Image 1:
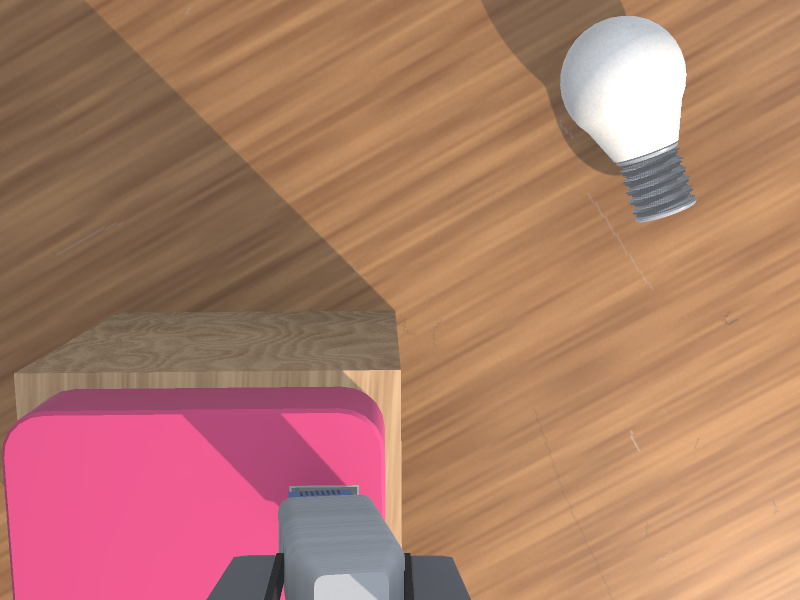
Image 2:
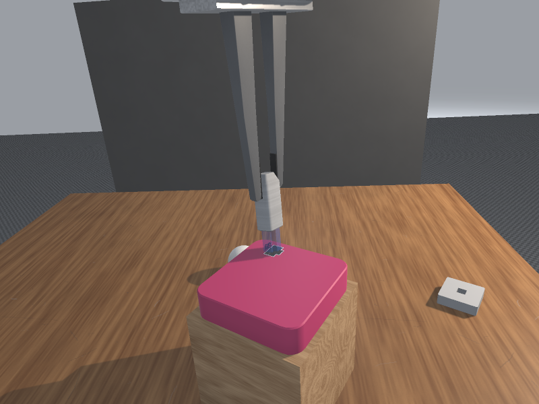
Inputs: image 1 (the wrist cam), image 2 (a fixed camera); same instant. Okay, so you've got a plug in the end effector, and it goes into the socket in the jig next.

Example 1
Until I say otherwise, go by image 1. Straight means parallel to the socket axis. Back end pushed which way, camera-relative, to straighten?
Away from the camera.

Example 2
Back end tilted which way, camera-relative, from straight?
Toward the camera.

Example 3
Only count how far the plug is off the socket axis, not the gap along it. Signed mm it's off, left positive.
1.0 mm

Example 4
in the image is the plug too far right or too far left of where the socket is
too far left

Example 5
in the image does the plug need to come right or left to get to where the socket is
right

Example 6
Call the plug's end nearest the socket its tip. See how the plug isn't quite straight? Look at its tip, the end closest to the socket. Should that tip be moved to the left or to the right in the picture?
Right

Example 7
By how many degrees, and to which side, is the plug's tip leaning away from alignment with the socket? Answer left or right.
7.2 degrees, left
